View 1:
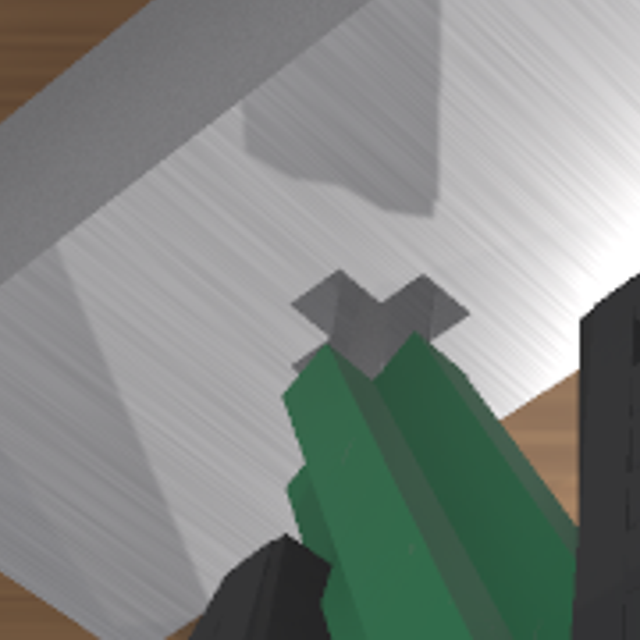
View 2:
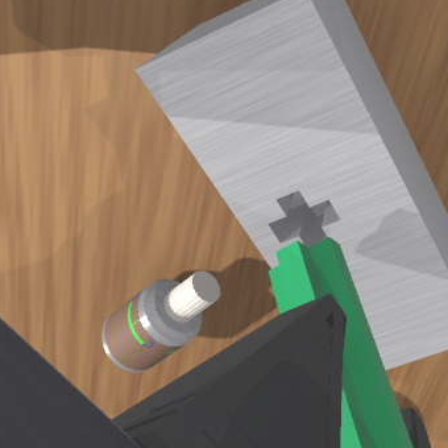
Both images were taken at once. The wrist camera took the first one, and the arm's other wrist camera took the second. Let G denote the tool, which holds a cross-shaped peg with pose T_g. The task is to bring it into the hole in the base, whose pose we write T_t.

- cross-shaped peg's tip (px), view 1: (374, 427)
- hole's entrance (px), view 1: (379, 340)
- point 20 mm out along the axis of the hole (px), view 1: (346, 554)
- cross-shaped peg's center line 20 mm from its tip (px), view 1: (427, 531)
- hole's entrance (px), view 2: (304, 221)
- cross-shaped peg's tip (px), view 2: (304, 257)
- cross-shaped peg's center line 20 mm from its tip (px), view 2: (334, 352)
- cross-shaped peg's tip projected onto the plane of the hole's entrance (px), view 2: (311, 227)
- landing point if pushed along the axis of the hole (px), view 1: (390, 322)
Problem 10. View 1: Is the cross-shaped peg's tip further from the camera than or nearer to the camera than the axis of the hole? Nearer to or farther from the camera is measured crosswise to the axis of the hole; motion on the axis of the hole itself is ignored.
nearer
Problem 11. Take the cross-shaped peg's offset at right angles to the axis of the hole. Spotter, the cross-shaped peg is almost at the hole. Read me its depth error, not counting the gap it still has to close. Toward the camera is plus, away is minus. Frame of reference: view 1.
+2.0 mm
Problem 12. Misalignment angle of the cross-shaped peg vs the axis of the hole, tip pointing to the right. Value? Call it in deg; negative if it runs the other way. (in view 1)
-12.0
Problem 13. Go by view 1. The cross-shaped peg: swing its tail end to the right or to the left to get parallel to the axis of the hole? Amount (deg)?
left, 12.0°
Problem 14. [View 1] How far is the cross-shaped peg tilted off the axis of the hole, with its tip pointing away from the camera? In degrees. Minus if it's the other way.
30.8
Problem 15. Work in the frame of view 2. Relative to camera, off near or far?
Far
